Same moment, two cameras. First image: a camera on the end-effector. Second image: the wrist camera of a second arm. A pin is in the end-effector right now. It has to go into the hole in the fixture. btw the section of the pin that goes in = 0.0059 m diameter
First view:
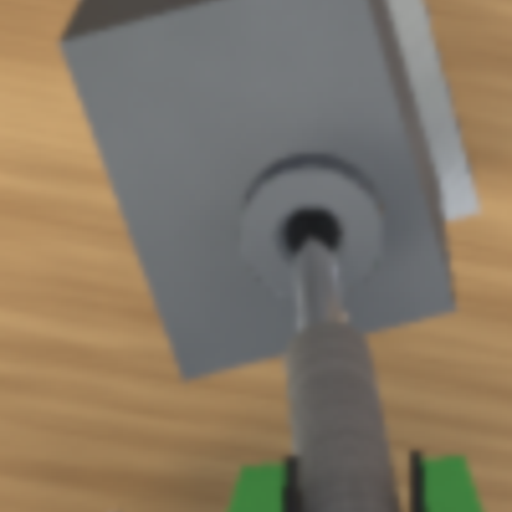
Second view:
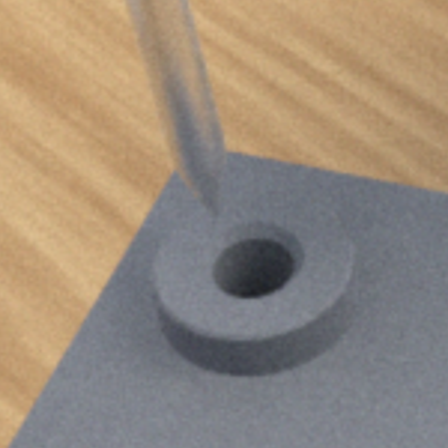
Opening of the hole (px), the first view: (312, 236)
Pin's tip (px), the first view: (311, 240)
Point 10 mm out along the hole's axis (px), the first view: (310, 264)
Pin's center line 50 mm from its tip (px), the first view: (335, 410)
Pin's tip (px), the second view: (214, 214)
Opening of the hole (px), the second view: (251, 260)
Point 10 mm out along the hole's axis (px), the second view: (239, 193)
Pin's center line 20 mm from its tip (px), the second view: (173, 62)
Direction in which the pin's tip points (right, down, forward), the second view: [0.11, 0.74, 0.67]
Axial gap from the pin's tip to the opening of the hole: 10.3 mm
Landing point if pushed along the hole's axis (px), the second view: (228, 283)
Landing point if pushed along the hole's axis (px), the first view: (312, 212)
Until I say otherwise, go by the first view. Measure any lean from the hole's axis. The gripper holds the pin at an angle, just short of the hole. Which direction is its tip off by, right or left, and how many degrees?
Left, 4 degrees
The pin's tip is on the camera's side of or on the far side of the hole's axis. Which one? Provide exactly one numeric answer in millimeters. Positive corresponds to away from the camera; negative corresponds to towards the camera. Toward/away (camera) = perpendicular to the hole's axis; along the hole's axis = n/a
-3.9
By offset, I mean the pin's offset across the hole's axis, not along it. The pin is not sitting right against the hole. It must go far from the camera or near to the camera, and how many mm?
Far from the camera, by 3.9 mm.
